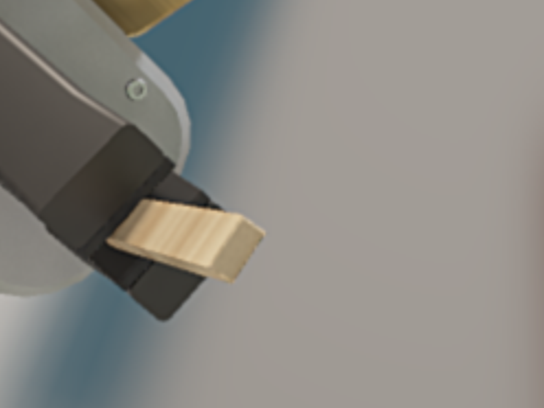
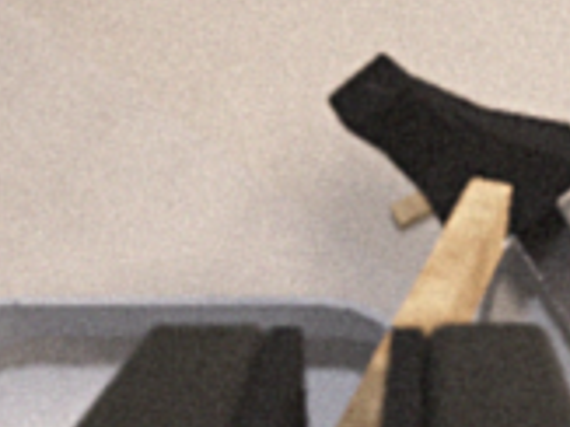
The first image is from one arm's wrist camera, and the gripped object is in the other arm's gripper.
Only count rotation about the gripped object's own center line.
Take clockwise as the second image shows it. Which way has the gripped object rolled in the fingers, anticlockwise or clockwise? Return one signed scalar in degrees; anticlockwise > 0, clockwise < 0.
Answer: -5
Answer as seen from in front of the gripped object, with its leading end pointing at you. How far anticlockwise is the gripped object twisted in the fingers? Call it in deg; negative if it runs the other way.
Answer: +5
